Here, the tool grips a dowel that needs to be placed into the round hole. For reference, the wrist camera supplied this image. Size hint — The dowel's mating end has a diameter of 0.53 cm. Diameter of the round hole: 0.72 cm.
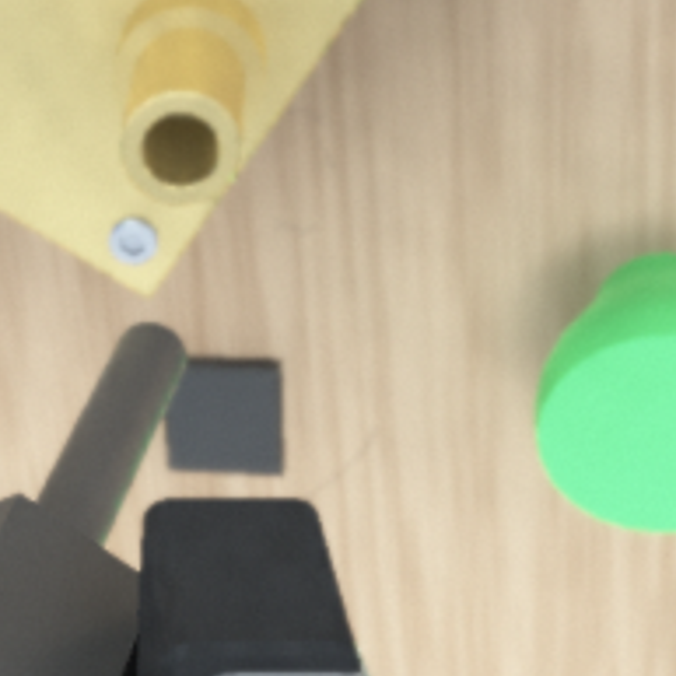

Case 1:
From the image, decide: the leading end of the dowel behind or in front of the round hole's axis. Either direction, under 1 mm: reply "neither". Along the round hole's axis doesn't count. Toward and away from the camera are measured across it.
in front

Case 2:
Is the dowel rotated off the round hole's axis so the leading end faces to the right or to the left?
right

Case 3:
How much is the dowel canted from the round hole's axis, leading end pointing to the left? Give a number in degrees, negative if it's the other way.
-9

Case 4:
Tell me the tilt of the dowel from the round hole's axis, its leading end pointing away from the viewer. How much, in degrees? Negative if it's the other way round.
-1
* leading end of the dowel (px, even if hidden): [153, 350]
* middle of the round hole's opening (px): [180, 151]
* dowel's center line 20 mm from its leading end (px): [90, 479]
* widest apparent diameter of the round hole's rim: 78 px
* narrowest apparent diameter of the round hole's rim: 73 px
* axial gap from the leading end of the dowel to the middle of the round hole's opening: 45.1 mm
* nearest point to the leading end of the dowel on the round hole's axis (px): [154, 368]
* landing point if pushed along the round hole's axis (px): [179, 135]
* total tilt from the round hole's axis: 9 degrees
